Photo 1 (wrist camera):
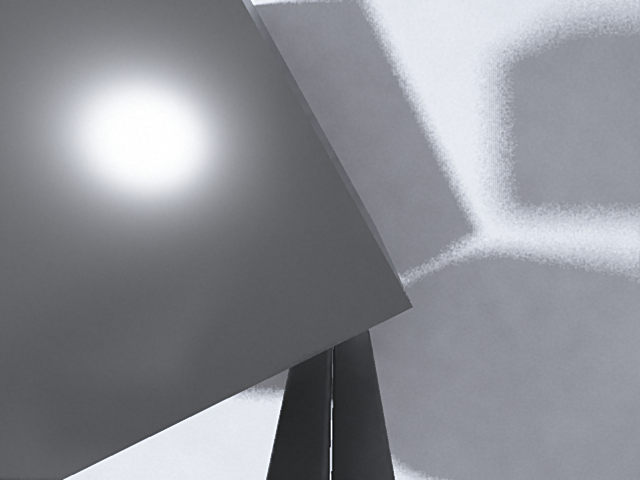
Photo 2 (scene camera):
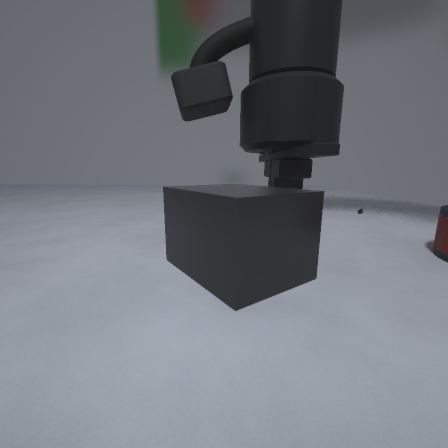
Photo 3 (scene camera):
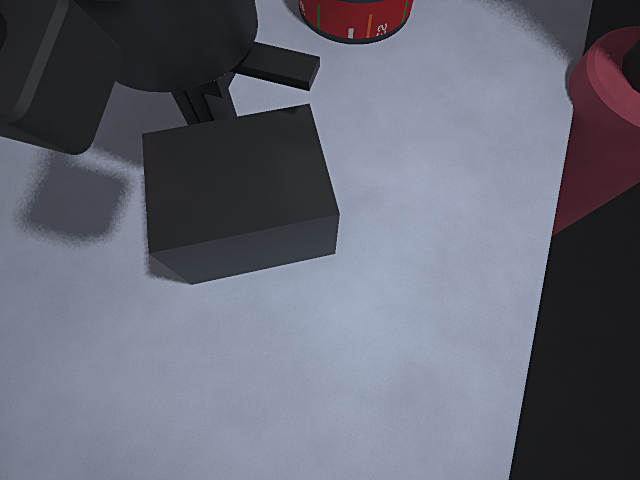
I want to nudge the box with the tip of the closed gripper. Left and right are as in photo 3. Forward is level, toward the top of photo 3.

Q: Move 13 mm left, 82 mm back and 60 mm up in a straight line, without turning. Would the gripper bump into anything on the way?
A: Yes
